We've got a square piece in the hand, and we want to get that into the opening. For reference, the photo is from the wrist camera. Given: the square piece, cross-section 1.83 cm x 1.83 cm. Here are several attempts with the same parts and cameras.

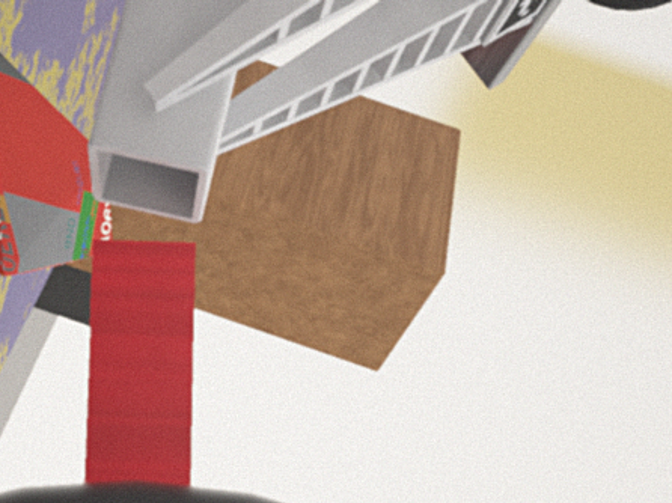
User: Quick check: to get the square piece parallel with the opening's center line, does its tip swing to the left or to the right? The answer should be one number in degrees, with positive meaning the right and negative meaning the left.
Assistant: 12

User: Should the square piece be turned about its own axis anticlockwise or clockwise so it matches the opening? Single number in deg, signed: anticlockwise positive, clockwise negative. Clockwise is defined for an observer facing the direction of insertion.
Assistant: 0

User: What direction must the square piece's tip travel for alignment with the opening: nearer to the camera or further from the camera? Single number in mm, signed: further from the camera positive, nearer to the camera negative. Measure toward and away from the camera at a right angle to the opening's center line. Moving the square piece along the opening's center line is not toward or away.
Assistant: -3.0

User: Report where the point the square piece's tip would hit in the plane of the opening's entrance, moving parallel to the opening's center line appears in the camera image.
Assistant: (159, 197)

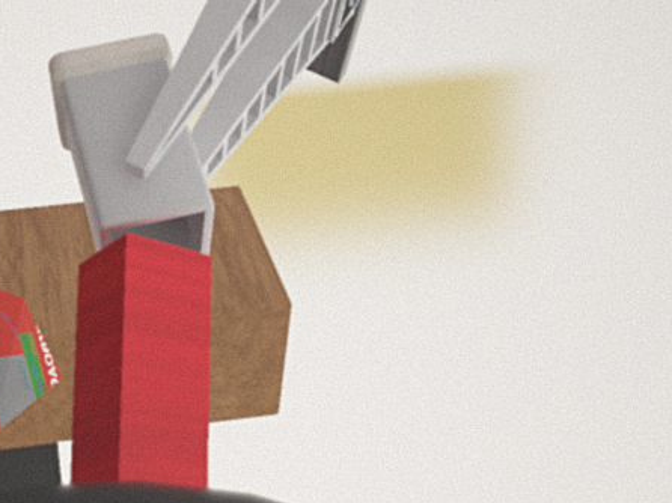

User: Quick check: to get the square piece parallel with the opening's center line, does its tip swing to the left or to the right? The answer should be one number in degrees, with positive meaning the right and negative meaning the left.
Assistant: -17

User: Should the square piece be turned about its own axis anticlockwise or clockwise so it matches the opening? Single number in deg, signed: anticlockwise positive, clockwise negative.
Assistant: 31

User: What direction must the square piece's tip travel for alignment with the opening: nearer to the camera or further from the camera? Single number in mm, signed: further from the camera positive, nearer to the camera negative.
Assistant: 7.3

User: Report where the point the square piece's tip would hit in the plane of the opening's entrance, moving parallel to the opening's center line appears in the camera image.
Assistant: (136, 234)

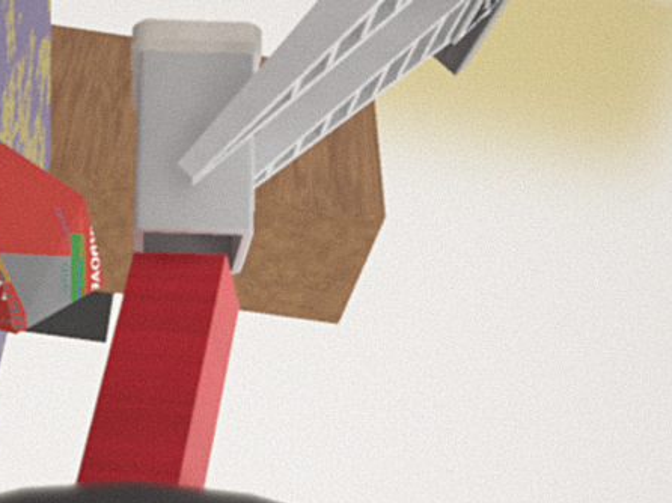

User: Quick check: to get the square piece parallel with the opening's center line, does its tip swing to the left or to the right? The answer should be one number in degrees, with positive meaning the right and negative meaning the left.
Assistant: -10

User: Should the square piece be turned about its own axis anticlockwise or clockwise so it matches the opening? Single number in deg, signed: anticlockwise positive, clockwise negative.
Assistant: -16

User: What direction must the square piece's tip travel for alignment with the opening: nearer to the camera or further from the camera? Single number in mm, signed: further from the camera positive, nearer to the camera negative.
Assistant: -3.7

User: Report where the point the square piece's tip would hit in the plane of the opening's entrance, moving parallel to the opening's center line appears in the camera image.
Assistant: (188, 259)

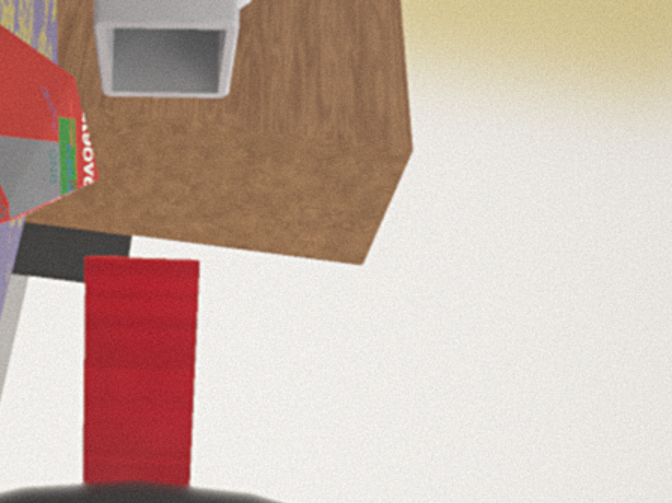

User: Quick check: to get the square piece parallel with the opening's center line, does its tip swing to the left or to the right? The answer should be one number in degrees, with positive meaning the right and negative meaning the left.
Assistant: 0

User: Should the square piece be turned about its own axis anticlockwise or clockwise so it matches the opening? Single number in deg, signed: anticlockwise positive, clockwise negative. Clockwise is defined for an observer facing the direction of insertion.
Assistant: 0

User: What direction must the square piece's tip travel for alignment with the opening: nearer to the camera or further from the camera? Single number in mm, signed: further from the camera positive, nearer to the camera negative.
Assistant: -6.5

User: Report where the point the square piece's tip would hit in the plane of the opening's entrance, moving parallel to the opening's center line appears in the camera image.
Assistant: (148, 83)

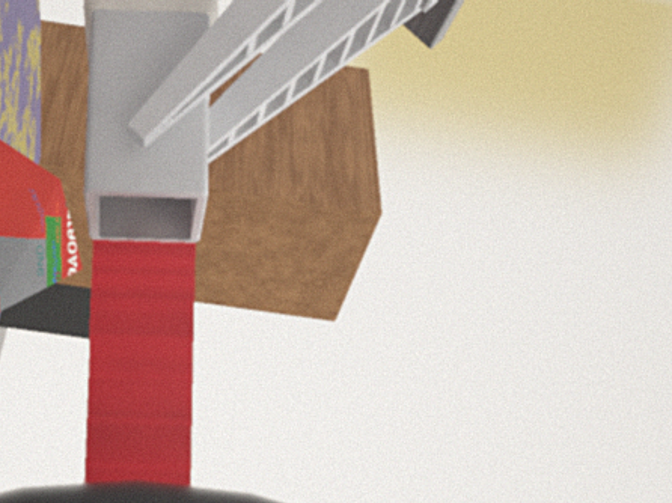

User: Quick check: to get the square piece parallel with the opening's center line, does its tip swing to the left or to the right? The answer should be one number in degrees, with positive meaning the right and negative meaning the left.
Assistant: 0

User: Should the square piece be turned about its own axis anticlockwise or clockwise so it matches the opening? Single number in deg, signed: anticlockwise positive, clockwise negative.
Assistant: 0

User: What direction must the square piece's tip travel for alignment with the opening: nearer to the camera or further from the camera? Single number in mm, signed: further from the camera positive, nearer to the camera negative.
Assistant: 0.0

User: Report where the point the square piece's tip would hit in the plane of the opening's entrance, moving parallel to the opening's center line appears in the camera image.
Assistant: (145, 219)

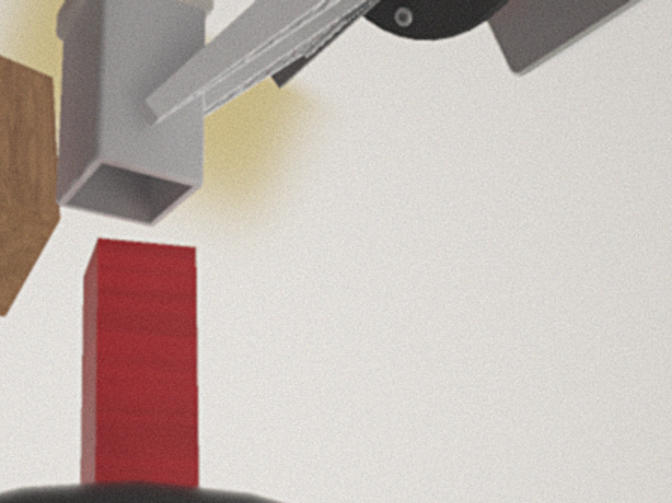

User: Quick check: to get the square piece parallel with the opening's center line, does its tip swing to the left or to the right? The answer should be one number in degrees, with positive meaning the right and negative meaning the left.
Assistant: 1

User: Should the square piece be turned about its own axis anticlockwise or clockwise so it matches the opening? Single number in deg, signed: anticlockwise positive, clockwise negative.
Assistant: -13

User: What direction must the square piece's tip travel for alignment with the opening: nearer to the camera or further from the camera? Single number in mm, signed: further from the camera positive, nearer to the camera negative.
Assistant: -0.9

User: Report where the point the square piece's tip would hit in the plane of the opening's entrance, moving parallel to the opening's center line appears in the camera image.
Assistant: (139, 198)
